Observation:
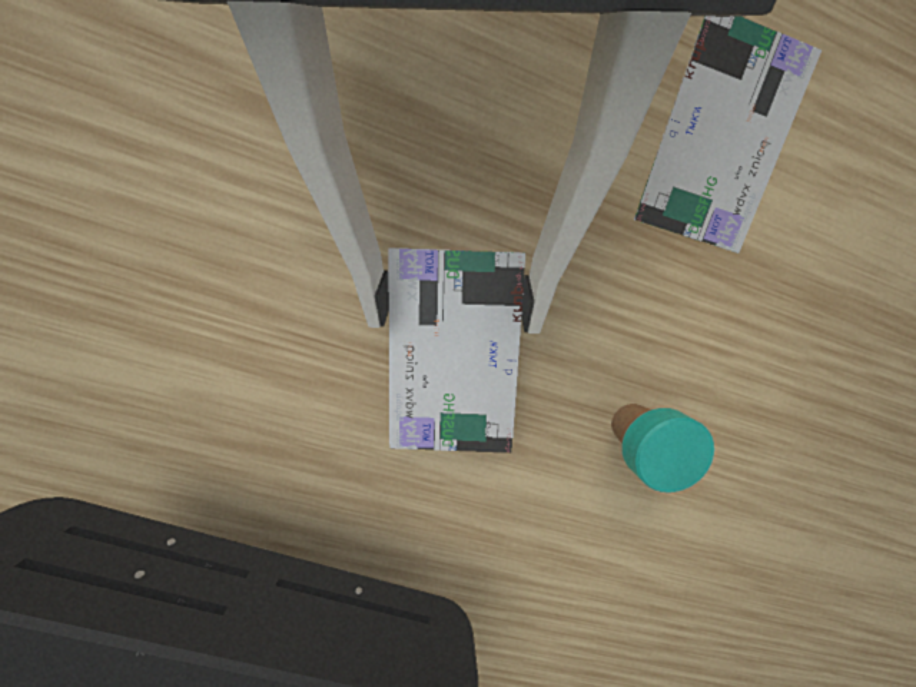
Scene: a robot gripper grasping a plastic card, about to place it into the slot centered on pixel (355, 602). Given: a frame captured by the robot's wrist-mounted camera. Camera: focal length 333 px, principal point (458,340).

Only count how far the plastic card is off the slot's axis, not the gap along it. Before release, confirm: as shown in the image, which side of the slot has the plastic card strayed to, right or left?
Right
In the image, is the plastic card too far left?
No
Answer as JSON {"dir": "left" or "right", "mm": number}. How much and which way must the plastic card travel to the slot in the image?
{"dir": "left", "mm": 11}
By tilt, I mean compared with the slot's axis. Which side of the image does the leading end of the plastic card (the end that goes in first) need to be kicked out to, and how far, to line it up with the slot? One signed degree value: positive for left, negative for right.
20°
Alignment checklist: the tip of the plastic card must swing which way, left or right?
left
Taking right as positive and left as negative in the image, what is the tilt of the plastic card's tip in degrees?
20°
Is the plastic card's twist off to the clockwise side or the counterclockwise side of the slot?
clockwise
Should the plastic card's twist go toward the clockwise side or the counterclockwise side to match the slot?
counterclockwise
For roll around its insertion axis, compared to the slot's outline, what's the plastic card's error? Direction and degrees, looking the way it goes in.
Clockwise 5°
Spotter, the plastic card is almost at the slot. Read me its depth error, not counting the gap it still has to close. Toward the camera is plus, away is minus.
-39 mm
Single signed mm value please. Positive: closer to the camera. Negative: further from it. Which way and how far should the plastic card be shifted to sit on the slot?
39
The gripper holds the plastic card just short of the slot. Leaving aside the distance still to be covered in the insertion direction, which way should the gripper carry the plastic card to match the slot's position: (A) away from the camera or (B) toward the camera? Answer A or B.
B
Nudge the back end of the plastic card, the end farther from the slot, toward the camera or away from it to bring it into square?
Away from it
